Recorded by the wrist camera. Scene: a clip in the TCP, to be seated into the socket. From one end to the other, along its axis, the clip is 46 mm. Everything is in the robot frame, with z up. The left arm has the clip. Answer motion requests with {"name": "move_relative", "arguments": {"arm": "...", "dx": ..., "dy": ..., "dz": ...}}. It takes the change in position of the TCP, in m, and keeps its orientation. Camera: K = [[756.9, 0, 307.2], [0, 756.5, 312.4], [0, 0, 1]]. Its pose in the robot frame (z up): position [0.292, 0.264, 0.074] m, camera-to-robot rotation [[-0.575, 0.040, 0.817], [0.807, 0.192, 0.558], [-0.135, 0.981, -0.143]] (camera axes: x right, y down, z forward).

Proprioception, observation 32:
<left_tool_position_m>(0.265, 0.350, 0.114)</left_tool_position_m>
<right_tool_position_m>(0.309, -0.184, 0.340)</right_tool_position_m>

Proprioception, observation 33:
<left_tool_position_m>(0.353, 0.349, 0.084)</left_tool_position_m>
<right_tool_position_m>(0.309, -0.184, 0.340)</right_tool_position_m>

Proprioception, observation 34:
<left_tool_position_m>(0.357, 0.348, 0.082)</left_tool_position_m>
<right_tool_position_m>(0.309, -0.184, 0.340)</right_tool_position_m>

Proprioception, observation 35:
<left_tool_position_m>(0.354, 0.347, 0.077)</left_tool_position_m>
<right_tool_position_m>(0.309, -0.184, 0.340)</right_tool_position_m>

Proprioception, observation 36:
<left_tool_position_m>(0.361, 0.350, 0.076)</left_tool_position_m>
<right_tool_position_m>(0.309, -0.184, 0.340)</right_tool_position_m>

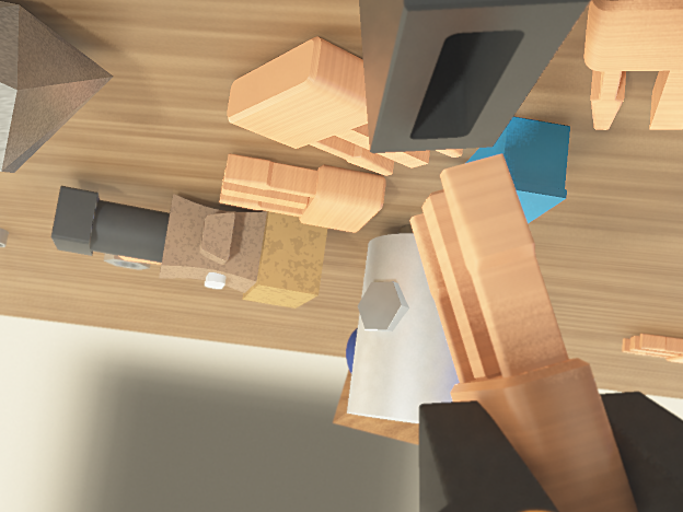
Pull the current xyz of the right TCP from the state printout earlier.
(0.309, -0.184, 0.340)
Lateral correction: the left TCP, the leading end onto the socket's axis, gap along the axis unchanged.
{"name": "move_relative", "arguments": {"arm": "left", "dx": -0.011, "dy": -0.009, "dz": 0.000}}
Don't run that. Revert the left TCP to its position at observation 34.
{"name": "move_relative", "arguments": {"arm": "left", "dx": -0.004, "dy": -0.002, "dz": 0.006}}
